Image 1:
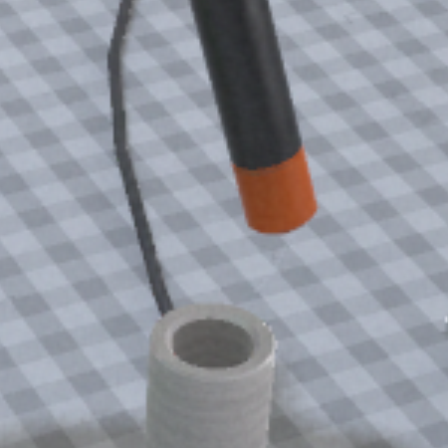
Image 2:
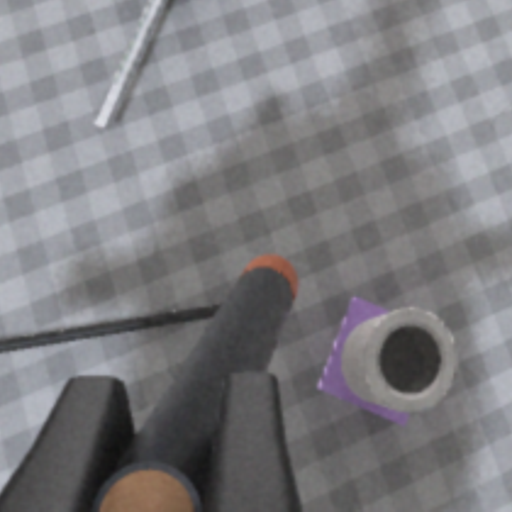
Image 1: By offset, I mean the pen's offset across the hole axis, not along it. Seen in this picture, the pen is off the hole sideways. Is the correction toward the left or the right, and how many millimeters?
Toward the left, 8 mm
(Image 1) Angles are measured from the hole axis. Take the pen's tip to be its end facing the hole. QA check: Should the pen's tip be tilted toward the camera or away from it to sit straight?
The tip should be tilted 4.6° away from the camera.
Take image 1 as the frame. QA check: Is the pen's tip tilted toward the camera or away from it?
The tip is tilted 4.6° toward the camera.
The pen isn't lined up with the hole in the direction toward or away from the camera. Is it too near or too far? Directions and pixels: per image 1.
Too far
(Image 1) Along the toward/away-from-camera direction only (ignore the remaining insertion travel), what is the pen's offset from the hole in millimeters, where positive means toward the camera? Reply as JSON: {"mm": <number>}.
{"mm": -28}
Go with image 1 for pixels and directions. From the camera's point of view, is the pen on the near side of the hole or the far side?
The far side.
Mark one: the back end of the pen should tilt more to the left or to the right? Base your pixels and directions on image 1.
right
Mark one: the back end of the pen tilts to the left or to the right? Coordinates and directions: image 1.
left
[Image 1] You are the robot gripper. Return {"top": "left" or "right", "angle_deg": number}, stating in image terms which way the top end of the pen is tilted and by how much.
{"top": "left", "angle_deg": 16.6}
